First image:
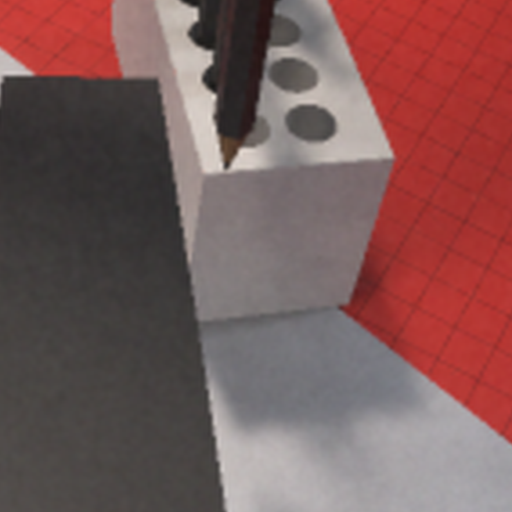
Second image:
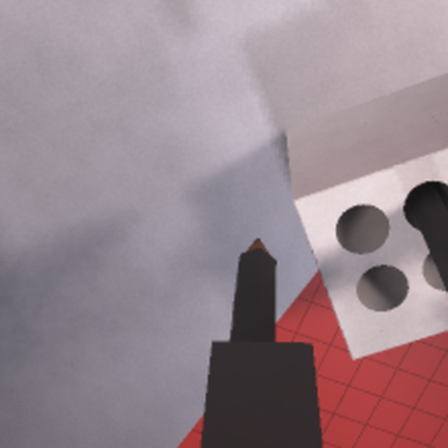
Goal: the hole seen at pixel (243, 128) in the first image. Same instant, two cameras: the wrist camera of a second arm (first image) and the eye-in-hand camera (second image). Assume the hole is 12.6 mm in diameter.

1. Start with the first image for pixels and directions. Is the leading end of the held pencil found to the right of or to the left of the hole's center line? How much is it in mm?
2.3 mm left
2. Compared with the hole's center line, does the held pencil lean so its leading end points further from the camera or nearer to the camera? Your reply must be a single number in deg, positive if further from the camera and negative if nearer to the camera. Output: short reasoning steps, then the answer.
If it were straight, the held pencil would be seen about 43° from end-on
It's seen about 42° from end-on
Its rear end leans 43 - 42 = 1° nearer to the camera, so its leading end points further from the camera
Answer: 1
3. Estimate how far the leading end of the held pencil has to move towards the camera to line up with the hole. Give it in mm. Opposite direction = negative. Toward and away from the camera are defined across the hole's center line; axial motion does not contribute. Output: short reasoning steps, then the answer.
The first image: leading end at (226, 169), hole at (243, 128)
The second image: leading end at (258, 239), hole at (362, 229)
Let g be the gap along the axis, d the offset away from the first image's camera, and s the offset to the right in the first image
s ≈ -2.3 mm
In the first image it looks -9.2 mm out along the axis: 0.71 g + 0.7 d = -9.2
In the second image it looks -22.5 mm across the axis (right is positive): 0.96 d - 0.29 s = -22.5
Solving: g = 10.8 mm, d = -24.1 mm
Answer: -24.1
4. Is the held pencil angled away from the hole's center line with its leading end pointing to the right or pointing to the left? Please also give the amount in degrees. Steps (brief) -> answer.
Leading end at (226, 169)
30 mm back along its center line: (242, 67)
If it were straight, that would be at (243, 64)
The difference has a component of 0.8 px to the left
At about 5.17 px/mm, that's 0.8 / 5.17 = 0.2 mm
Its rear end leans asin(0.2 / 30) = 0° that way
Answer: 0 deg
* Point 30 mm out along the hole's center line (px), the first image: (260, 30)
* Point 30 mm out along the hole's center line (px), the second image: (378, 287)
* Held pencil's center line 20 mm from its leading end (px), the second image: (255, 279)
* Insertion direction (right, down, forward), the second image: [-0.01, -0.45, 0.89]
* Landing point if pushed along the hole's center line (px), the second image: (258, 220)
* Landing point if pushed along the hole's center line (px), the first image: (220, 204)
